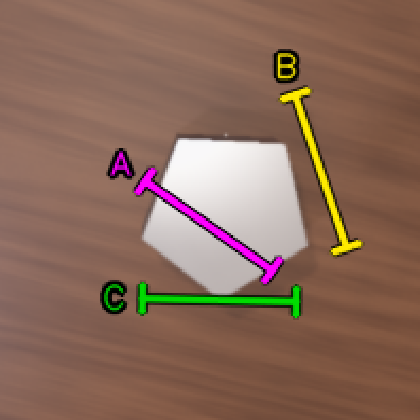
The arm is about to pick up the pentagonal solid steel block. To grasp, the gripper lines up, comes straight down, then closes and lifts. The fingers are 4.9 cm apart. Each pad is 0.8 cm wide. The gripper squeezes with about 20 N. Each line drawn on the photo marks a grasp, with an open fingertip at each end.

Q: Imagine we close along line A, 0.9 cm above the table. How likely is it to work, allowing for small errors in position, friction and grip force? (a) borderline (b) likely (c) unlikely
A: b
